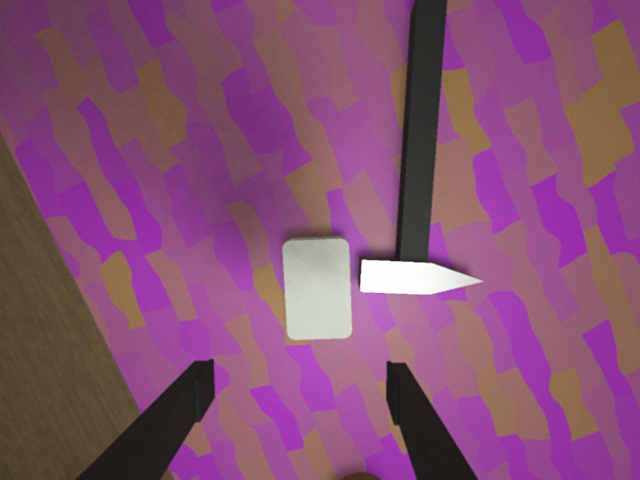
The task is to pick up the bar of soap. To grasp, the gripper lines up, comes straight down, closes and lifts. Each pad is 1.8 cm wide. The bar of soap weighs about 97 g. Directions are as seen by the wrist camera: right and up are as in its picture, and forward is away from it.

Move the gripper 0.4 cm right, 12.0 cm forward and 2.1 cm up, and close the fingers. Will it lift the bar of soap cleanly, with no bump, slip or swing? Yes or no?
No

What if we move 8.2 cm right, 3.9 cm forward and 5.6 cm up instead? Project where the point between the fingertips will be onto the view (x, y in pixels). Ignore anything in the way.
(449, 248)

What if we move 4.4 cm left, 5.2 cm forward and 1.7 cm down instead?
(234, 366)

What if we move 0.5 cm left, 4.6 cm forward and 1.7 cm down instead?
(296, 371)

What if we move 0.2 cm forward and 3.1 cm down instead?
(300, 446)

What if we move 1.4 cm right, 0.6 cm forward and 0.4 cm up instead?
(331, 364)

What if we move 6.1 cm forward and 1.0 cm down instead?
(306, 350)

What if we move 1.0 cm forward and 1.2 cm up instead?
(301, 342)

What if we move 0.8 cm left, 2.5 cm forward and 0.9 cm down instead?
(287, 374)
